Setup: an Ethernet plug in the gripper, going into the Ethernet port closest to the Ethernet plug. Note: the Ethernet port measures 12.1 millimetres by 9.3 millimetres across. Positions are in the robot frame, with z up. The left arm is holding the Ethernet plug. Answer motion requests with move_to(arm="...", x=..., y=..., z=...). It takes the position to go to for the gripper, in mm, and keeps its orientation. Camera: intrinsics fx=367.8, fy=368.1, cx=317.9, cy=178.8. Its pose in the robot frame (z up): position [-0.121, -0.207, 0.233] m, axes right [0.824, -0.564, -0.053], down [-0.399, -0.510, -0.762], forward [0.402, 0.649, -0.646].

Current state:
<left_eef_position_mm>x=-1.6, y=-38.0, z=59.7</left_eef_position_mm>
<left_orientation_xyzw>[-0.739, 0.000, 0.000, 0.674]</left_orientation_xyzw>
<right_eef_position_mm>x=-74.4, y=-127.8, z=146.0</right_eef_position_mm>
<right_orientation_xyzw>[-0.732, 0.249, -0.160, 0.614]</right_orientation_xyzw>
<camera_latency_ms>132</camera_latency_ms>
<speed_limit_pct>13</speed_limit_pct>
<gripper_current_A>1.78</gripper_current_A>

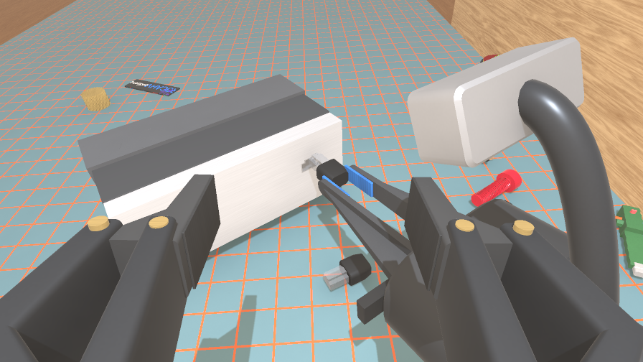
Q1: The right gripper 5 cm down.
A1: move_to(arm="right", x=-74.4, y=-127.8, z=96.0)
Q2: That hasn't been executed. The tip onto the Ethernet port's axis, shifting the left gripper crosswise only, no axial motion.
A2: move_to(arm="left", x=-4.8, y=-38.0, z=52.4)
